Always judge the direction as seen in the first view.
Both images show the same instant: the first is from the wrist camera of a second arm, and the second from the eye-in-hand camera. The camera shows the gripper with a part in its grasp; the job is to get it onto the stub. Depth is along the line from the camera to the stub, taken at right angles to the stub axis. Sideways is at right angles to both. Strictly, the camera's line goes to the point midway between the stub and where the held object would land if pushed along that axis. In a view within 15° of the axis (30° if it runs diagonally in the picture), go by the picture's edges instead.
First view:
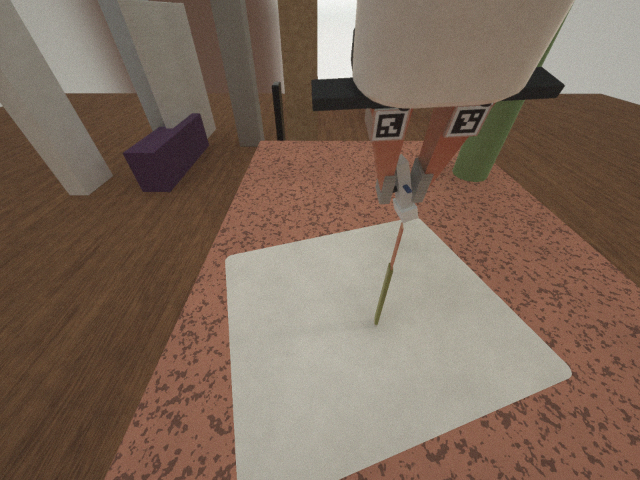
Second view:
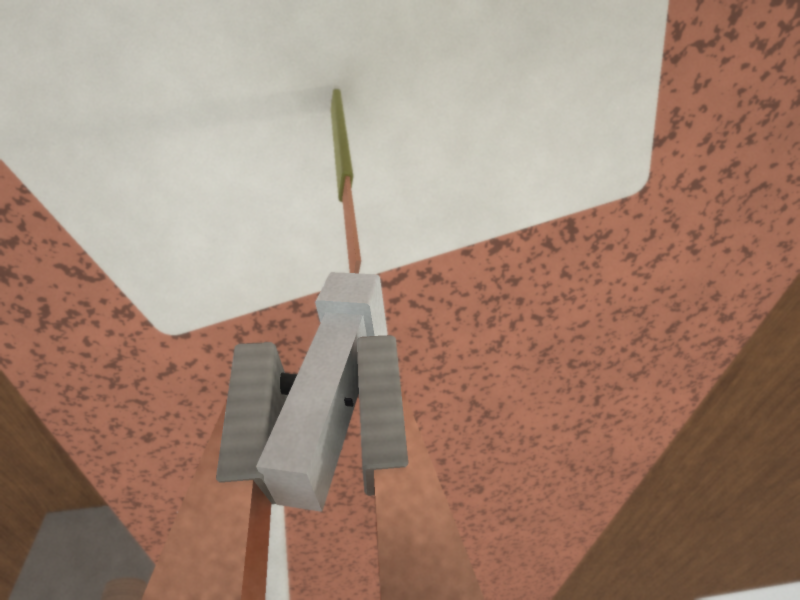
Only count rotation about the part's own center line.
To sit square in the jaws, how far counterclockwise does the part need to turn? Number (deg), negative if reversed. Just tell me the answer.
-6
